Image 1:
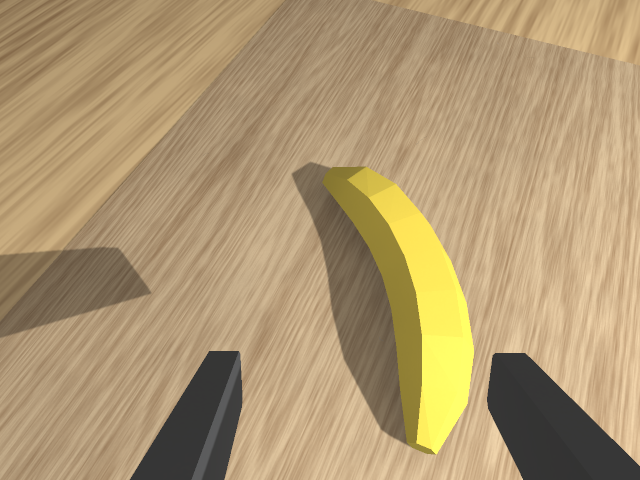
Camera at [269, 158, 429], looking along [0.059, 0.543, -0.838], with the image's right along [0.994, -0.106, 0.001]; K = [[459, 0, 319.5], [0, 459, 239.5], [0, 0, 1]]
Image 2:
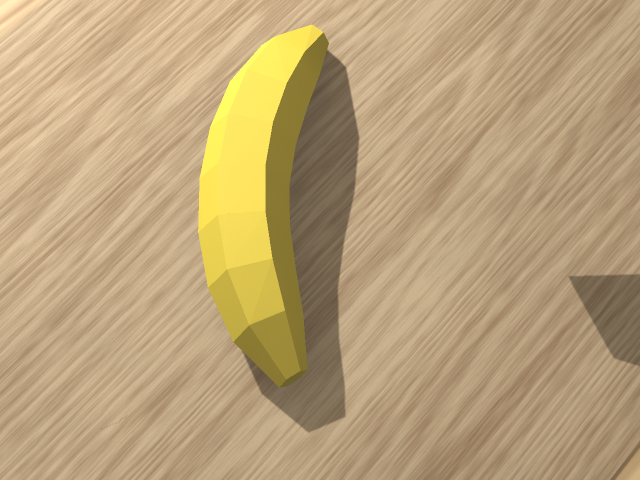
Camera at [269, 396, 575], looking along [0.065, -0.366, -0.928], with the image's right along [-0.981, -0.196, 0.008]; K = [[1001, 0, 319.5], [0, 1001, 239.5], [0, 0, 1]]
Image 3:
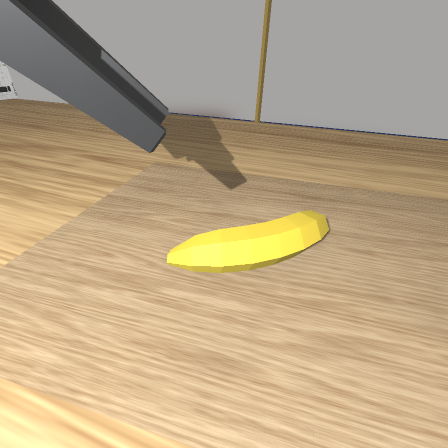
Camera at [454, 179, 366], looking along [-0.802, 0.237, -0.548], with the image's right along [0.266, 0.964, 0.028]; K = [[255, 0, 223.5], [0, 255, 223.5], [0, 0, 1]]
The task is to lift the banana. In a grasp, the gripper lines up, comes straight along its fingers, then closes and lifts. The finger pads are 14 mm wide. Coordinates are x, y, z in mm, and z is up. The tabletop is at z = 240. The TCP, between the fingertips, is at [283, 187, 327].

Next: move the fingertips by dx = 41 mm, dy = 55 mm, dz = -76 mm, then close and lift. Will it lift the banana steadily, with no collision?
Yes.
